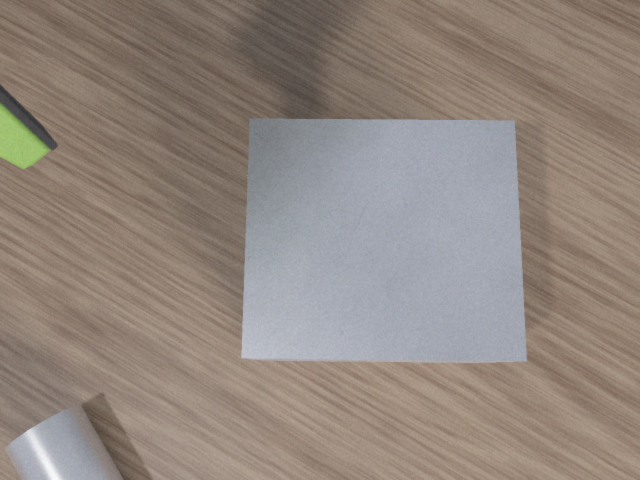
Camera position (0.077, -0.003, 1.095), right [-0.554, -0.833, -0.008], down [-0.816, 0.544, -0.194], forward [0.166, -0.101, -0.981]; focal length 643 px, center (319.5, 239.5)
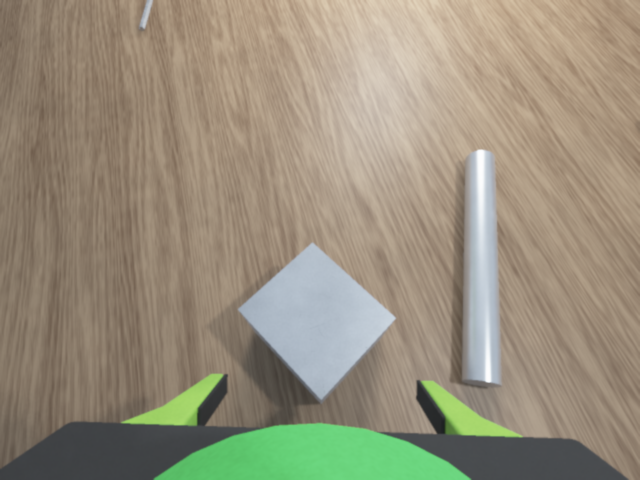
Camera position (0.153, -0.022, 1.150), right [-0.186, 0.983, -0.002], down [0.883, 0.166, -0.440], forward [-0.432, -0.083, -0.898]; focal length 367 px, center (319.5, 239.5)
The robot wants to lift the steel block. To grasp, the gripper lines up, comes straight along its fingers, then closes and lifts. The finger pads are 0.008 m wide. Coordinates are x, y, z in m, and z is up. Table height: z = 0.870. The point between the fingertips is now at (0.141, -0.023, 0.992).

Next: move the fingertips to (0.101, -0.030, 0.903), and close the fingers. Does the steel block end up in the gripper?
No

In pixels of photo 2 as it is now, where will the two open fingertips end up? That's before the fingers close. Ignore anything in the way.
(266, 329) and (379, 332)

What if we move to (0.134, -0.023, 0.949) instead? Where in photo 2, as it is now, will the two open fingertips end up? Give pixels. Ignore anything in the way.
(250, 376) and (397, 381)

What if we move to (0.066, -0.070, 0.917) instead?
(219, 264) and (330, 267)

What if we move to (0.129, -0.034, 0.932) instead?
(241, 365) and (375, 369)

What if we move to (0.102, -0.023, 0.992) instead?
(253, 290) and (422, 295)
